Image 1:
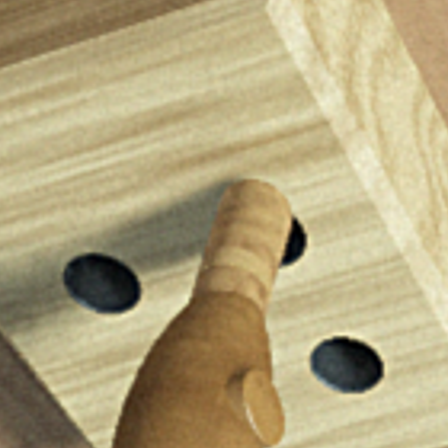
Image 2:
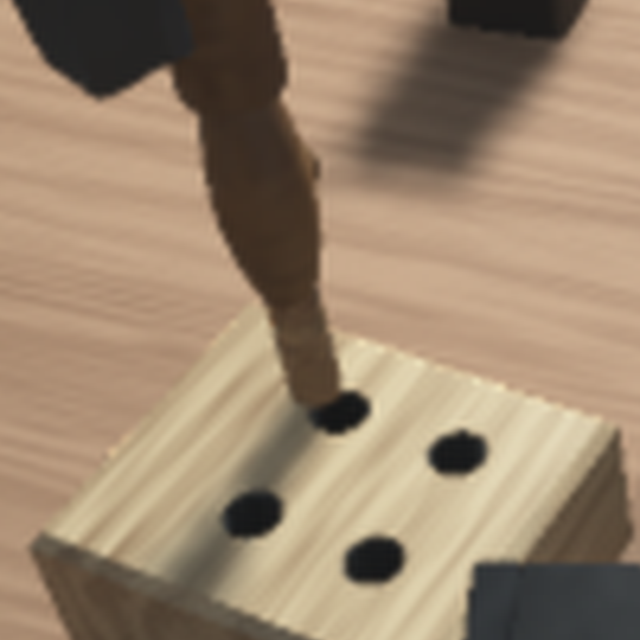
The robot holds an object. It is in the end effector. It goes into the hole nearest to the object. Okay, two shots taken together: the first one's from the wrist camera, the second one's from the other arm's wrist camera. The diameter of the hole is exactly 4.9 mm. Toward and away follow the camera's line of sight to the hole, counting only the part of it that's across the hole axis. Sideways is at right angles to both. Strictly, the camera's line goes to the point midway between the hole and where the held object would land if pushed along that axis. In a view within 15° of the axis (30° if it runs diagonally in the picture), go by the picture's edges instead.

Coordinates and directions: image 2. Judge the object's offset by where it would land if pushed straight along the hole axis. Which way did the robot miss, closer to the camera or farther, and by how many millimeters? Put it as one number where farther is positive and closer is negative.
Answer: +2.6 mm
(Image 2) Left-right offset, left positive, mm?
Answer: 1.4 mm
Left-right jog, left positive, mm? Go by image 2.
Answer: -1.4 mm
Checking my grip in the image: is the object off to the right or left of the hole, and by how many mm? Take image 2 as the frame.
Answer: Left, 1.4 mm
